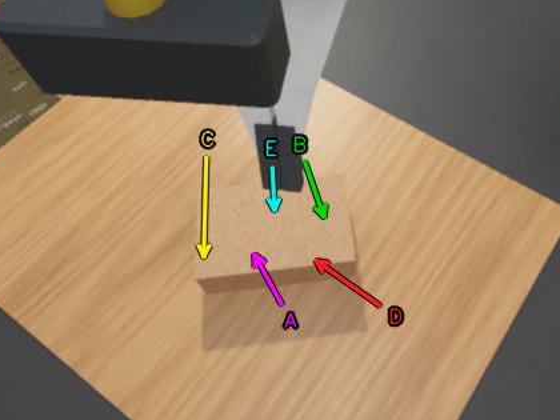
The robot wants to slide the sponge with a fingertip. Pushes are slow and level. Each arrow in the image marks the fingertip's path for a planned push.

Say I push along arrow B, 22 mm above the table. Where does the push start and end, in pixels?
From (305, 162) to (323, 216)

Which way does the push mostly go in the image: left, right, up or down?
down

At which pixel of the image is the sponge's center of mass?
(277, 233)

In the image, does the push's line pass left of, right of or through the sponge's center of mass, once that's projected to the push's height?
Right of it

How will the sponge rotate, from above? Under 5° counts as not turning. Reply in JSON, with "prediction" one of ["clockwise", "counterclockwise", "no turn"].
{"prediction": "clockwise"}
